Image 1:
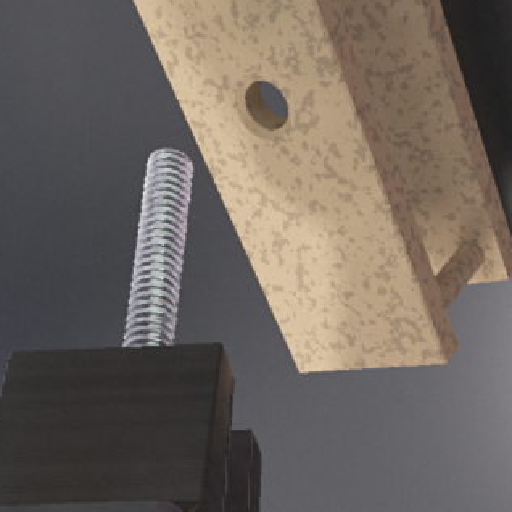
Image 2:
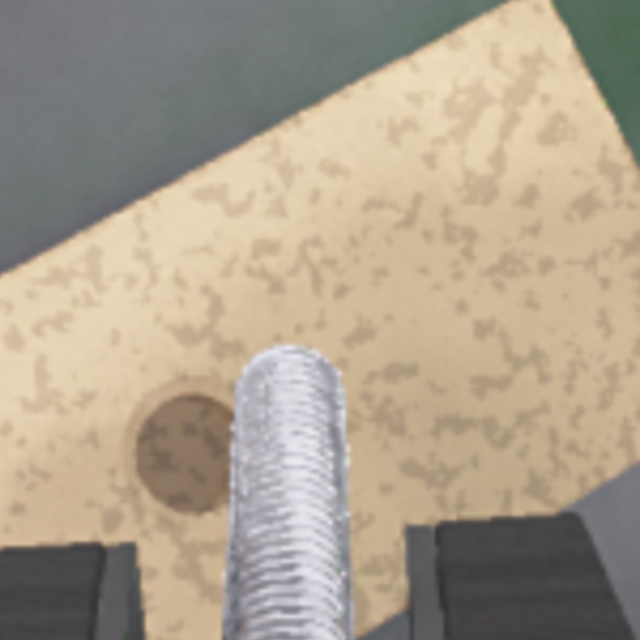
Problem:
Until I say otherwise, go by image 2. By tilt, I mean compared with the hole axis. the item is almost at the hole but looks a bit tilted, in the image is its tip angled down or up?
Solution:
its tip is angled up.

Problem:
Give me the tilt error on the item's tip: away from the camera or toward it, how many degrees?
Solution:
Away from the camera, 22.3°

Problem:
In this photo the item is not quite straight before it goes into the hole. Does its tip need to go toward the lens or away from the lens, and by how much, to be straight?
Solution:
Toward the lens, 22.3°

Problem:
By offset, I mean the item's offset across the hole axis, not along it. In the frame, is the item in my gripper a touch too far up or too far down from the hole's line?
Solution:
up
